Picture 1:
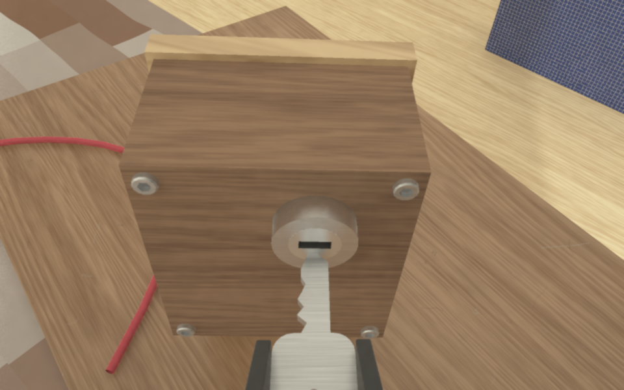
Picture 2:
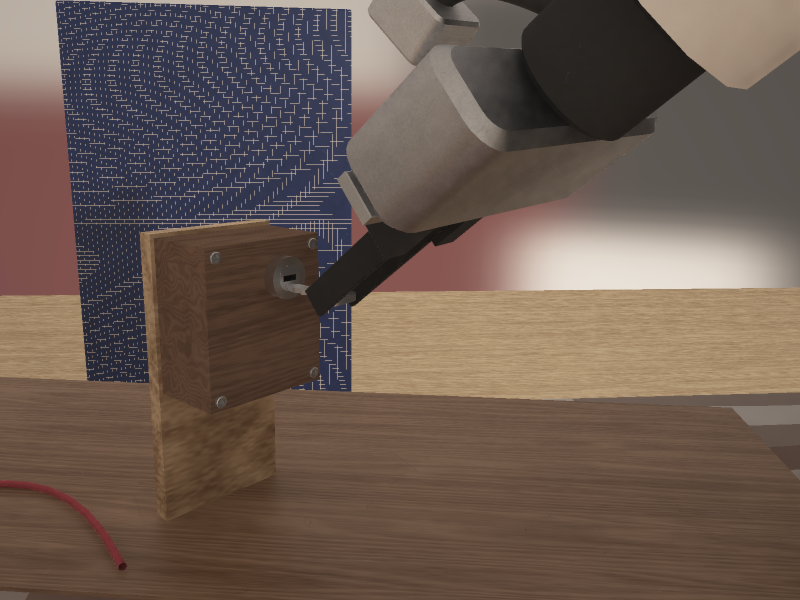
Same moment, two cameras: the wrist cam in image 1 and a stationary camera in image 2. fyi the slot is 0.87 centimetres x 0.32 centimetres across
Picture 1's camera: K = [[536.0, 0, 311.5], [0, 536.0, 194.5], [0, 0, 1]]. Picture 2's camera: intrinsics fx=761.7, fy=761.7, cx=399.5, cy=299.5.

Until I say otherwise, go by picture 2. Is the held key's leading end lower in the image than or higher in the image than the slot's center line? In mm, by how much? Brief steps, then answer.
Tip at [289, 287], slot at [289, 277]
Gap along the axis ≈ 0.2 mm
Pushed straight in, it lands at [289, 286]
Its miss has a component of 8.9 px down in the image
Scale that way ≈ 1.85 px/mm
Offset = 8.9 / 1.85 = 4.8 mm
=> 4.8 mm lower

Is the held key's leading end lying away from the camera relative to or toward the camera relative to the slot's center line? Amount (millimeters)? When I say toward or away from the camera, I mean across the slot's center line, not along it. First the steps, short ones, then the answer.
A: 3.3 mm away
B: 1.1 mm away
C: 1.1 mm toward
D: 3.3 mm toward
Picture 2: tip at [289, 287], slot at [289, 277]
Picture 1: tip at [312, 256], slot at [314, 245]
Let g be the gap along the axis, d the offset away from picture 2's camera, and s the offset downward in picture 2
s ≈ 4.8 mm
In picture 2 it looks 0.9 mm out along the axis: 0.67 g + 0.74 d - 0.01 s = 0.9
In picture 1 it looks -0.7 mm across the axis (right is positive): 0.93 d - 0.36 s = -0.7
Solving: g = 0.2 mm, d = 1.1 mm
=> B
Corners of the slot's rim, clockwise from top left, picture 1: [298, 241], [331, 241], [330, 248], [298, 248]
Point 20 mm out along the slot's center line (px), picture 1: [315, 312]
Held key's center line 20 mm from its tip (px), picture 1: [313, 322]
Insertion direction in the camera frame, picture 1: [-0.01, -0.74, 0.67]
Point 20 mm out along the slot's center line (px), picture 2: [315, 283]
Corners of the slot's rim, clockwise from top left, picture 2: [283, 276], [295, 273], [295, 279], [283, 282]
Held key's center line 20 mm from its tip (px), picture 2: [314, 292]
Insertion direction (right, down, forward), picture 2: [-0.76, -0.16, 0.63]
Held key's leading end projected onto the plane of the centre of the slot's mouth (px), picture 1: [312, 255]
